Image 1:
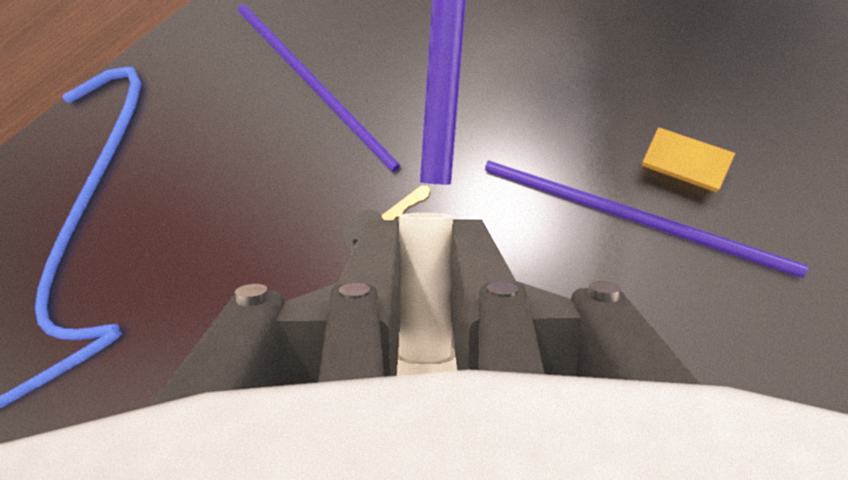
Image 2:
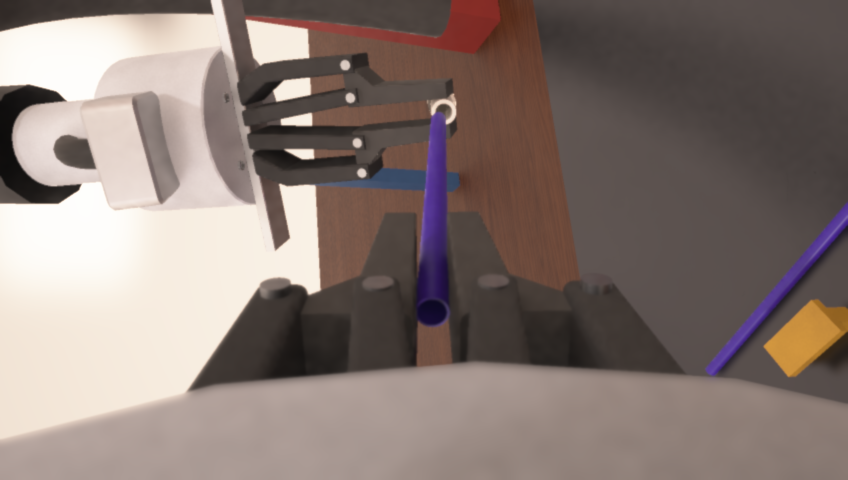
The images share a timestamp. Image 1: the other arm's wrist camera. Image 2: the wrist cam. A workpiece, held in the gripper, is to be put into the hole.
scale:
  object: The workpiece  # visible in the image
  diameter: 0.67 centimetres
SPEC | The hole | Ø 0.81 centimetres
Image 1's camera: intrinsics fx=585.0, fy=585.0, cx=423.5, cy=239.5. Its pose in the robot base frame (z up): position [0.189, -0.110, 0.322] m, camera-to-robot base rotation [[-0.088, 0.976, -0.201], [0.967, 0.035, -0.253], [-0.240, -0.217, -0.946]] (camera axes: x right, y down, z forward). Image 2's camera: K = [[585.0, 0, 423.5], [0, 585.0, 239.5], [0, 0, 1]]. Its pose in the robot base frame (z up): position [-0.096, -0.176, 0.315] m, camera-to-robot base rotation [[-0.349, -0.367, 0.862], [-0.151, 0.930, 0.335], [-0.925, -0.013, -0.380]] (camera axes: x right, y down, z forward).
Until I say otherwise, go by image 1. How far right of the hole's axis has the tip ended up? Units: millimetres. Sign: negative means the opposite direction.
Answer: 2.0

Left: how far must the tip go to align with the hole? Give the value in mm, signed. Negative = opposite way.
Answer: 2.0

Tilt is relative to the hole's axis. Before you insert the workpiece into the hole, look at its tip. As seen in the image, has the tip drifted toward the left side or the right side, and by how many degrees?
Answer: The left side, 4 degrees

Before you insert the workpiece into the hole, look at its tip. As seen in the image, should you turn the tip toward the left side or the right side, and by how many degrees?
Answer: The right side, 4 degrees

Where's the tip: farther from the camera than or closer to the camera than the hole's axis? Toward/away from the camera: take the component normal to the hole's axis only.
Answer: closer

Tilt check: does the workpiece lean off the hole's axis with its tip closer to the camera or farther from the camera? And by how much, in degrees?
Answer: 2 deg farther
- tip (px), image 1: (435, 183)
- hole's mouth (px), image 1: (425, 216)
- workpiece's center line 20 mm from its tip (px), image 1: (442, 85)
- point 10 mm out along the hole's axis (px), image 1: (426, 169)
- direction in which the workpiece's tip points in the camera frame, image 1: [-0.07, 0.98, 0.18]
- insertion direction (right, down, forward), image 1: [-0.01, 0.99, 0.15]
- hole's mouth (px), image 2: (443, 112)
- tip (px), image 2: (438, 119)
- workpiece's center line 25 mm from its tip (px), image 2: (438, 132)
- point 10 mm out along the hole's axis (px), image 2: (444, 115)
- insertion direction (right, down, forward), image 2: [0.00, -0.35, 0.94]
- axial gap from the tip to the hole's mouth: 7.3 mm
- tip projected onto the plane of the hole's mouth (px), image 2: (438, 117)
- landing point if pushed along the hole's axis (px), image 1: (435, 217)

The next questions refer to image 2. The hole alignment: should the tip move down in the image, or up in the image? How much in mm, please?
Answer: 2.3 mm up

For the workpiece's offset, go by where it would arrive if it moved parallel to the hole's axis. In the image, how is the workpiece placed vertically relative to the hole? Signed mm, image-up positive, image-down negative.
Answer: -2.3 mm
